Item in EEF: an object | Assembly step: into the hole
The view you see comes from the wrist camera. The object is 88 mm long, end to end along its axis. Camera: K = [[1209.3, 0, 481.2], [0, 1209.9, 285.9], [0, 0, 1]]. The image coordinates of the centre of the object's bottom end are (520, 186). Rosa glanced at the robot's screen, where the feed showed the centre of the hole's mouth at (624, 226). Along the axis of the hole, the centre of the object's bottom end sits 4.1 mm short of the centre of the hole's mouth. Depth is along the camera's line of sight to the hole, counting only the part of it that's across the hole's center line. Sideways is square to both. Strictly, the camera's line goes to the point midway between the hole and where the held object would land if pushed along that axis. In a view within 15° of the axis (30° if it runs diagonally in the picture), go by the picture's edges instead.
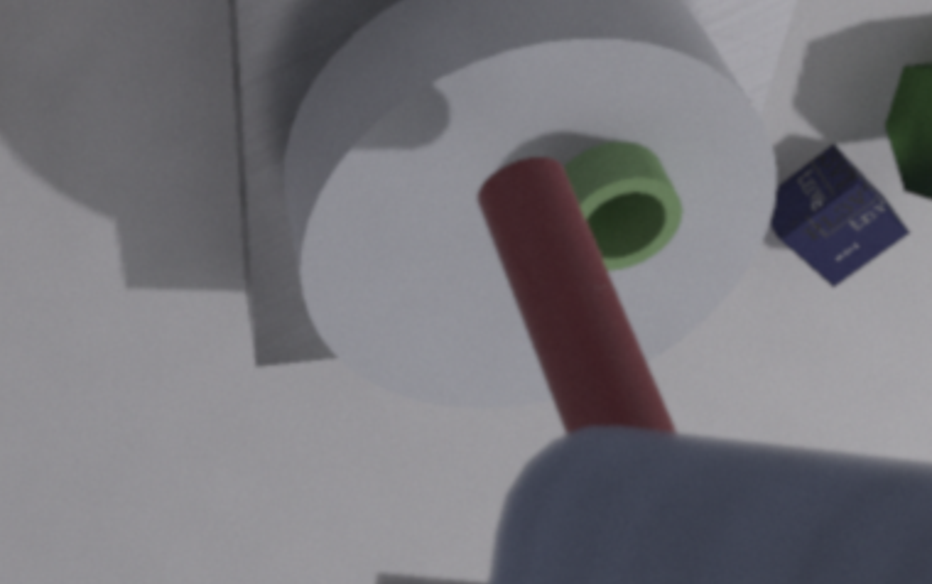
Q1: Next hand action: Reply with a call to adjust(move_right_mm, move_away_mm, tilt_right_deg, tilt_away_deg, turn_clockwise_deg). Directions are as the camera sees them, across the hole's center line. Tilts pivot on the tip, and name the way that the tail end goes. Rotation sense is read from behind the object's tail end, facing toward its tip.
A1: adjust(10.7, 19.0, 0, -14, 0)
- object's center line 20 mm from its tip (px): (572, 314)
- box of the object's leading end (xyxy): [476, 156, 564, 215]
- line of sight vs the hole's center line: 47 degrees
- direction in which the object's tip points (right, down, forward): [-0.30, -0.82, 0.49]
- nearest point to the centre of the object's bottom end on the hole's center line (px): (633, 245)
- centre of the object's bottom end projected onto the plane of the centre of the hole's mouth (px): (513, 167)
